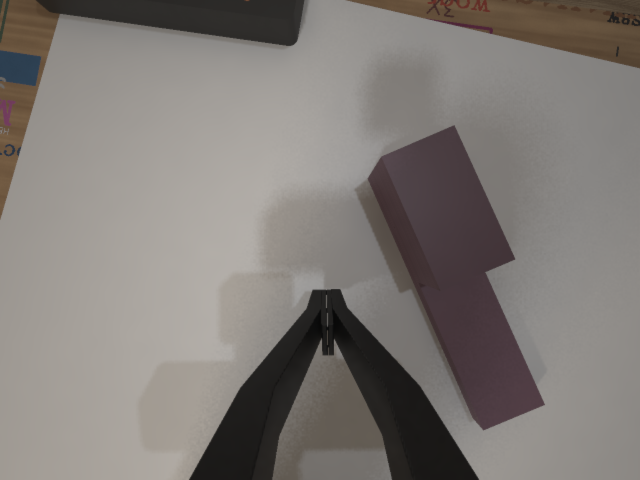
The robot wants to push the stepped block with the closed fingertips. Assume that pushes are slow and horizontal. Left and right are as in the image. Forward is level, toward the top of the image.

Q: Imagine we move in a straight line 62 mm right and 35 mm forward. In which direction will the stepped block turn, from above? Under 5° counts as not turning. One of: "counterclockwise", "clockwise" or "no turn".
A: clockwise

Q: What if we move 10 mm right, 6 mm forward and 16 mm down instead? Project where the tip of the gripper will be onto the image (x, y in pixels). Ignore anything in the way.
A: [342, 286]

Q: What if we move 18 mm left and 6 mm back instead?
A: [294, 312]
